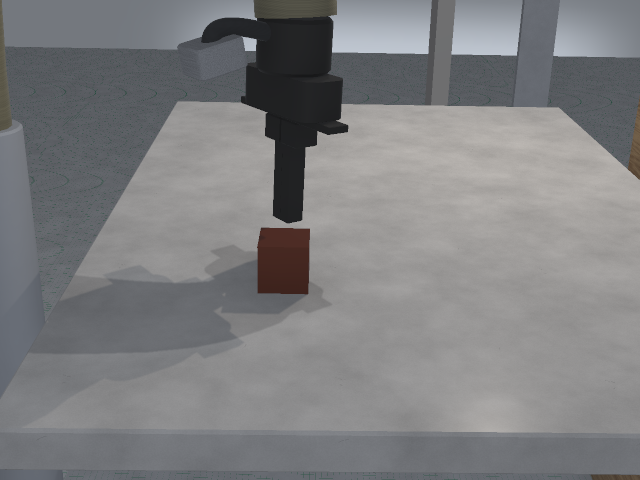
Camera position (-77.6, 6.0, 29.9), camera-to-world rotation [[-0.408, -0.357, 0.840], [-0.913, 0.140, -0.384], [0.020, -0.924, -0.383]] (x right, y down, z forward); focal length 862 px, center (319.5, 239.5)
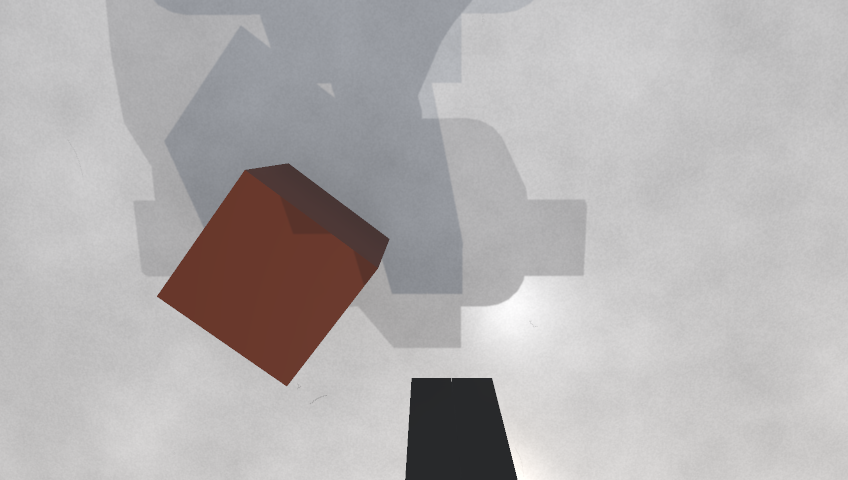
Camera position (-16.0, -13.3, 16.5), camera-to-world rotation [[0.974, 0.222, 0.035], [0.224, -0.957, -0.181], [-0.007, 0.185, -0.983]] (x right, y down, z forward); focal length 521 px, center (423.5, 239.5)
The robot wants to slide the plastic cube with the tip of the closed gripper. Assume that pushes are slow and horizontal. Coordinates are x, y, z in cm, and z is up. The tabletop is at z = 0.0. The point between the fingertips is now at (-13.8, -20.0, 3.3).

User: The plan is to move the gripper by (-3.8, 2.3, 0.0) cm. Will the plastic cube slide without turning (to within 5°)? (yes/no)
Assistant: no
